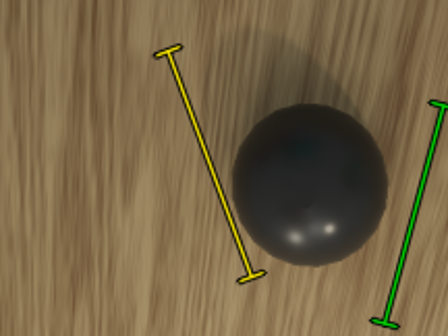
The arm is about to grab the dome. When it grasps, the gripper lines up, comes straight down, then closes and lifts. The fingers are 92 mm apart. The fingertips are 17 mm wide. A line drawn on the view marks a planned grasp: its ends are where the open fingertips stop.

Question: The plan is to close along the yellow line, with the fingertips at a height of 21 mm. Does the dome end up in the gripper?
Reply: No.
